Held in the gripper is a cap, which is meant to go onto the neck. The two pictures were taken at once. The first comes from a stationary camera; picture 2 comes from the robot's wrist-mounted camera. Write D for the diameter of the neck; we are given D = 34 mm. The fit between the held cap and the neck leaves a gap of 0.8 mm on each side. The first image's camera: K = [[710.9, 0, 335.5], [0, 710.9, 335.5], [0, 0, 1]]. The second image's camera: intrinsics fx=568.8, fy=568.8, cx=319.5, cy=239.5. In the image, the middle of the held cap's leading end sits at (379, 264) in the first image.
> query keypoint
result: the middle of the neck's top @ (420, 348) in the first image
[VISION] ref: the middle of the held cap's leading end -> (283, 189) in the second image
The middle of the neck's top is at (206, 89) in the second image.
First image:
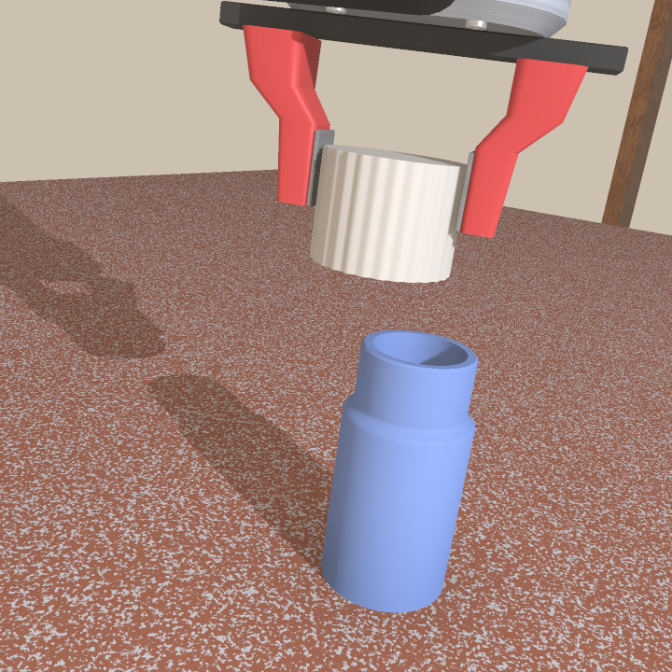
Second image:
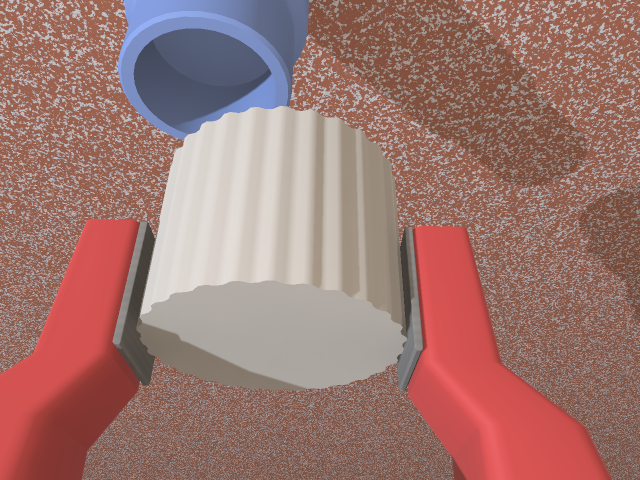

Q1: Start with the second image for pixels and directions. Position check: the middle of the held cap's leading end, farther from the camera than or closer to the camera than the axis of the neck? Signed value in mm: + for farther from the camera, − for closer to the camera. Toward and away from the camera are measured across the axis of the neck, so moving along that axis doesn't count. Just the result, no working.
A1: 2.0
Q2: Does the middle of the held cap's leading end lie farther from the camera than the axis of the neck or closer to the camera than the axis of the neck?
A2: farther
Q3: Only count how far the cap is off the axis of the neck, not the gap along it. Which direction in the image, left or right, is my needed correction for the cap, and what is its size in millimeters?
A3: Left, 16.7 mm
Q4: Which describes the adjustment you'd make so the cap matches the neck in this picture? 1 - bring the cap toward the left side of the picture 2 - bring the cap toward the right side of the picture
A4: 1
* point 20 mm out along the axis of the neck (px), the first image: (431, 281)
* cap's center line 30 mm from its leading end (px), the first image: (395, 159)
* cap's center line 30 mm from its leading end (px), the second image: (273, 339)
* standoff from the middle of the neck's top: 21.3 mm
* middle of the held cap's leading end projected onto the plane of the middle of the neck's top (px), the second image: (287, 108)
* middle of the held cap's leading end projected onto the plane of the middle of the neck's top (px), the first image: (369, 333)
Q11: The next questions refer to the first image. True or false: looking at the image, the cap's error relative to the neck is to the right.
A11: False
